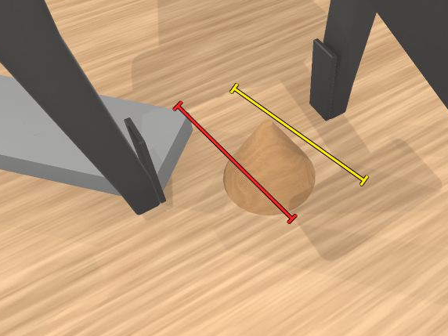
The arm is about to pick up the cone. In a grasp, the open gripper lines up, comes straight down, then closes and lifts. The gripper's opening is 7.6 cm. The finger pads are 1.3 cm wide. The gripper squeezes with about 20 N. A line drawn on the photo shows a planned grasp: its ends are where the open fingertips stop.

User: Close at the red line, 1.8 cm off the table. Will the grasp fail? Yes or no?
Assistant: Yes
